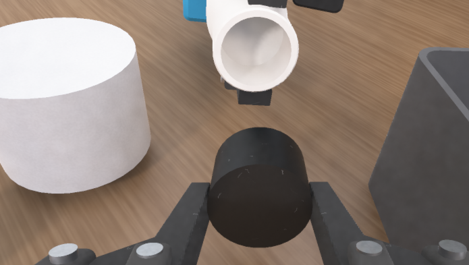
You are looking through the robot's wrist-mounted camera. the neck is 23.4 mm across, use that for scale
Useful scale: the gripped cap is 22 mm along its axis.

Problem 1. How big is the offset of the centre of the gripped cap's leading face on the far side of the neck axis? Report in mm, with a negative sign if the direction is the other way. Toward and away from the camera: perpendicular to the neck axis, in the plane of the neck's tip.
35.9
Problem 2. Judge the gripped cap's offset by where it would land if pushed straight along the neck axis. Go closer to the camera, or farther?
Closer.
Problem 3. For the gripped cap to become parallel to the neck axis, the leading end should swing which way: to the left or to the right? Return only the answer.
Left
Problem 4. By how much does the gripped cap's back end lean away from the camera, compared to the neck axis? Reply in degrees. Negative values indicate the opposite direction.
-7
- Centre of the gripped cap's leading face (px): (259, 166)
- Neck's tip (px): (256, 53)
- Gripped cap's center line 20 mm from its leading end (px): (259, 205)
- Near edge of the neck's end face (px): (248, 11)
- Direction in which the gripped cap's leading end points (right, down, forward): [-0.02, -0.52, 0.86]
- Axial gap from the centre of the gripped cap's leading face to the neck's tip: 3.4 mm
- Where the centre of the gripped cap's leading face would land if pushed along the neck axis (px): (258, 160)
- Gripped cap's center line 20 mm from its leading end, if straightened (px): (267, 210)
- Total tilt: 9 deg
